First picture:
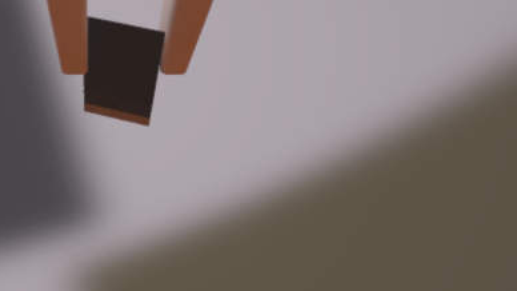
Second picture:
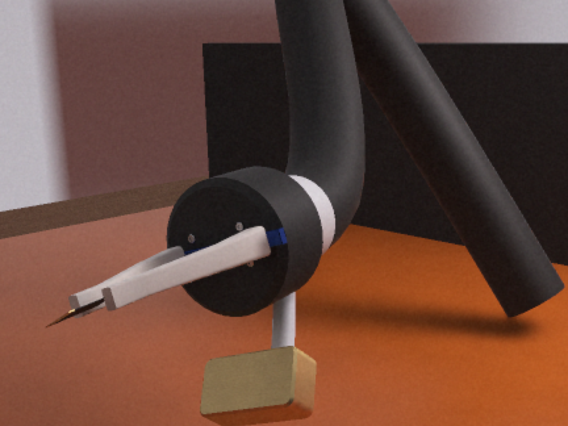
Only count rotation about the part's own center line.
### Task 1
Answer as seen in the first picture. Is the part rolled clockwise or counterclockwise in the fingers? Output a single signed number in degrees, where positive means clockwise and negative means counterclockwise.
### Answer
15.2
